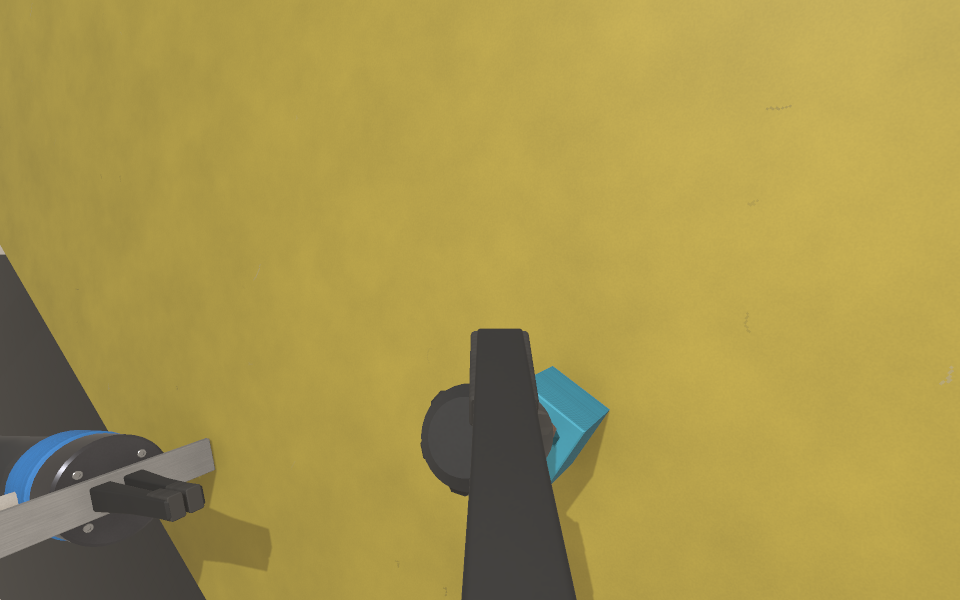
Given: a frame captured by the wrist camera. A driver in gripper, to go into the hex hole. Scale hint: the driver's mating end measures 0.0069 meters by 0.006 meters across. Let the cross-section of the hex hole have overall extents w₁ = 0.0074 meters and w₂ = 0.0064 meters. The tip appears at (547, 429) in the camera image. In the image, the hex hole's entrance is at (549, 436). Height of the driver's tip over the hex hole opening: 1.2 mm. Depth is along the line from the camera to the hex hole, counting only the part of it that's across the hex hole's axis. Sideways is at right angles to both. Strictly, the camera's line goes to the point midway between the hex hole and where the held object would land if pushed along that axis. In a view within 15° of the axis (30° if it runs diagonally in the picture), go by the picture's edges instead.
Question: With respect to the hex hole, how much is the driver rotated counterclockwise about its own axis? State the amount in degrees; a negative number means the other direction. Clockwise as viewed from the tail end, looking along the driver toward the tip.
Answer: 16.7
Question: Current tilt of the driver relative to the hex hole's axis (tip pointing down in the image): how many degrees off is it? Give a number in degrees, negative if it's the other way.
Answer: 5.6
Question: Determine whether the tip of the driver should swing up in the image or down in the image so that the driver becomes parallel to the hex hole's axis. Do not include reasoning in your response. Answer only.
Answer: Up
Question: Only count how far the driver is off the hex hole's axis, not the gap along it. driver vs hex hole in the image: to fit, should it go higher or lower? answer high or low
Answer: low
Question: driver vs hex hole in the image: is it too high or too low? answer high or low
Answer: high
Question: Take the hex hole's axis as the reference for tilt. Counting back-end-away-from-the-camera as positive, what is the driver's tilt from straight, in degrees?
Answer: -20.8 degrees
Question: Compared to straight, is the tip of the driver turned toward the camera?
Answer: No
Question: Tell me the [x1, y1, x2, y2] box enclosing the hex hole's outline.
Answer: [540, 427, 558, 445]
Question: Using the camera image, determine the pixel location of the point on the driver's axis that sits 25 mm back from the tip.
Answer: (531, 431)
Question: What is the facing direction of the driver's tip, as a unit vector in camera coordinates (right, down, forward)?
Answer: [0.32, 0.22, 0.92]
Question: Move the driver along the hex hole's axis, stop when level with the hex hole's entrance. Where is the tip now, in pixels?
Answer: (548, 428)
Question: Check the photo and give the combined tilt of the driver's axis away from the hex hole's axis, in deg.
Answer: 21.5
